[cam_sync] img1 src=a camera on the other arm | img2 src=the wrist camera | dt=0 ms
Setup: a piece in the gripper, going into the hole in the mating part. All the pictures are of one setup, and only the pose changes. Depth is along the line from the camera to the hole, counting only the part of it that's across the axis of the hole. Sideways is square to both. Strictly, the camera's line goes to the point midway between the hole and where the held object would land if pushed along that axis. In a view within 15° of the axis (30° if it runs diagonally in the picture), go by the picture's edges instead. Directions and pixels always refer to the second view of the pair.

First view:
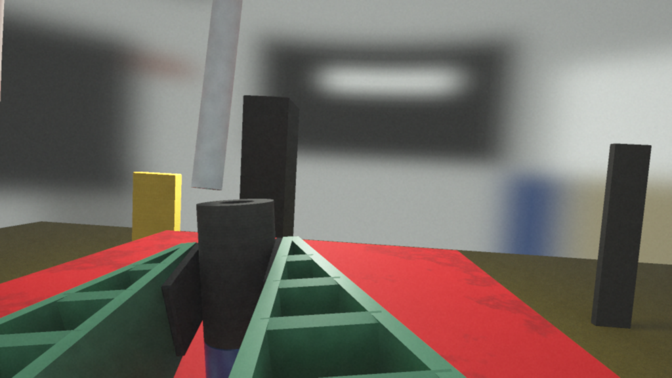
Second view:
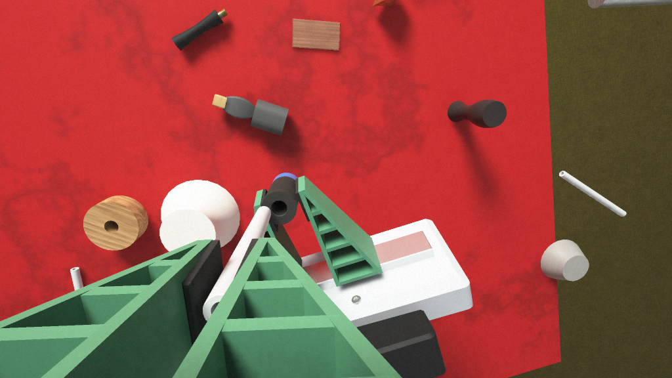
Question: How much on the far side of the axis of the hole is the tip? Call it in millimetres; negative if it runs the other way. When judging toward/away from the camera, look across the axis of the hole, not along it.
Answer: 3.4
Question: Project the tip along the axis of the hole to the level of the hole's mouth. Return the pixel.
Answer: [265, 210]

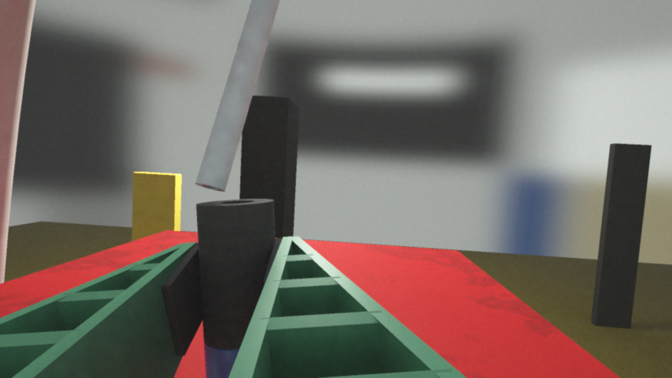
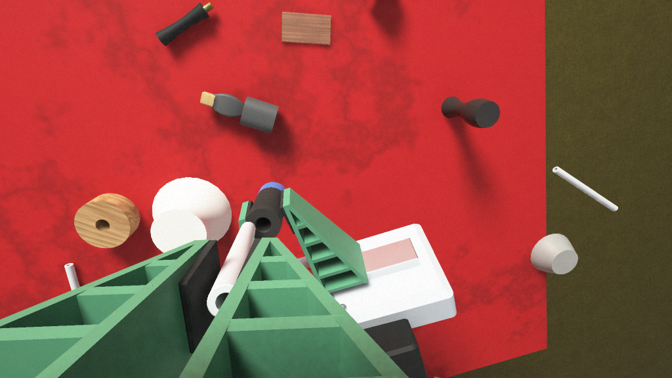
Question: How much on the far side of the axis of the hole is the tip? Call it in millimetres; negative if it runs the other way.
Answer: 2.6
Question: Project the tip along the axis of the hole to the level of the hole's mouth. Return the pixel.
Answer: [249, 225]

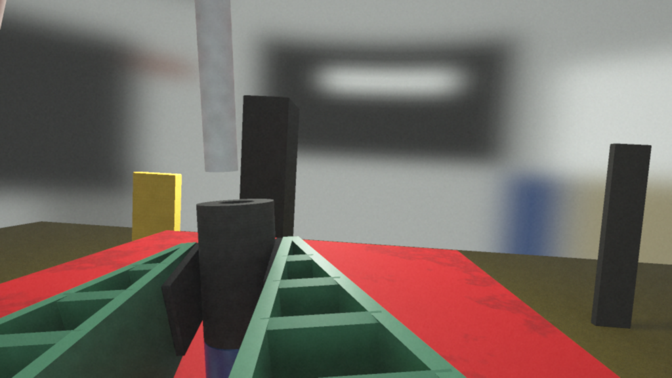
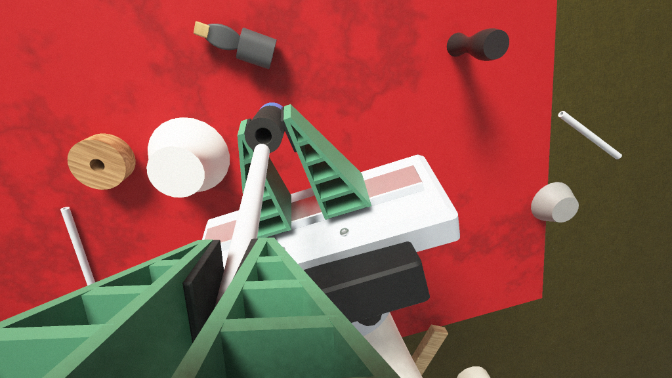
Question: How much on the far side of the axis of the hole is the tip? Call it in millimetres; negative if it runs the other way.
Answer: 3.7
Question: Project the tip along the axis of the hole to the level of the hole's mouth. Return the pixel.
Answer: [264, 146]
